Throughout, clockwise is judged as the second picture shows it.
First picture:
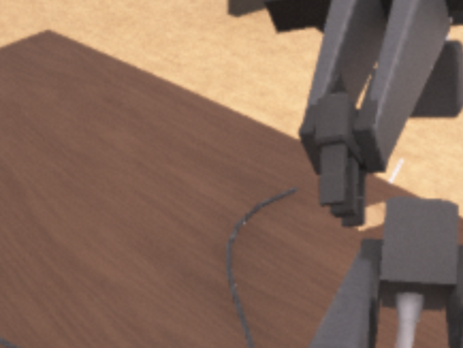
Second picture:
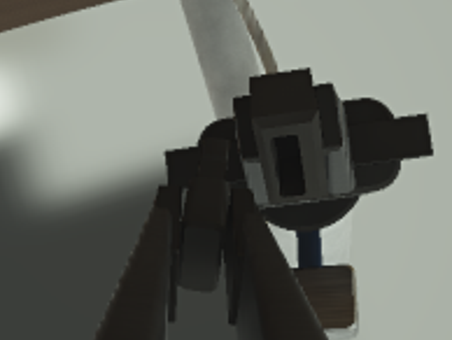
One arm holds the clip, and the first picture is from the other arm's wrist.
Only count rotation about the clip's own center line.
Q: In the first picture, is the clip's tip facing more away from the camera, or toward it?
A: toward

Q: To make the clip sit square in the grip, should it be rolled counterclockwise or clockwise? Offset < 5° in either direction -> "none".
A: none
